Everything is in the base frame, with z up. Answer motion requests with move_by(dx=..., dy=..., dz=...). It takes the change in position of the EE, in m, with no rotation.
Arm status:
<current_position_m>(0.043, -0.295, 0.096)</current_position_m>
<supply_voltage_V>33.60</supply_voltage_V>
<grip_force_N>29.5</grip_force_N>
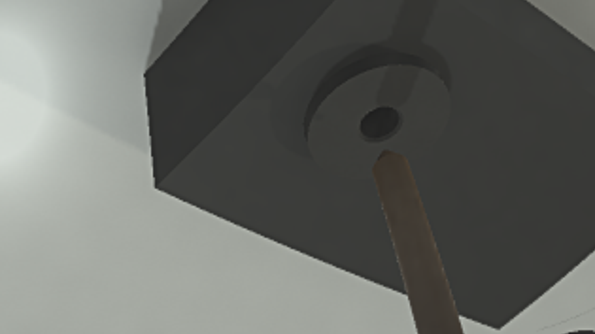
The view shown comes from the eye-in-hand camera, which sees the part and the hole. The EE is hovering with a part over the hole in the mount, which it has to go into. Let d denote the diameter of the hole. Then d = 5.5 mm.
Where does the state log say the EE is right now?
(0.043, -0.295, 0.096)
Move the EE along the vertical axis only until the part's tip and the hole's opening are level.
move_by(dx=0.000, dy=0.000, dz=-0.004)
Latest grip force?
29.5 N
